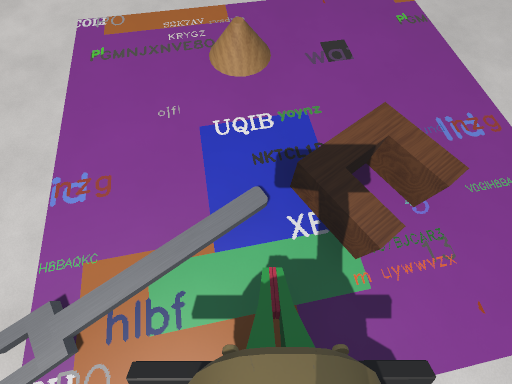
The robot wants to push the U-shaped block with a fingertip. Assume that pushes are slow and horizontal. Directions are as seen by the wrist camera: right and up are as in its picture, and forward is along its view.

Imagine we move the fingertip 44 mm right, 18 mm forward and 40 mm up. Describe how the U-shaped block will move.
It slides along with almost no turn.

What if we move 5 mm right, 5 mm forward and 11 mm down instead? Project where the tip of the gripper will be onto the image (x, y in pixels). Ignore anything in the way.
(280, 286)

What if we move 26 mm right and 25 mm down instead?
(321, 317)

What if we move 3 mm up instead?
(272, 264)
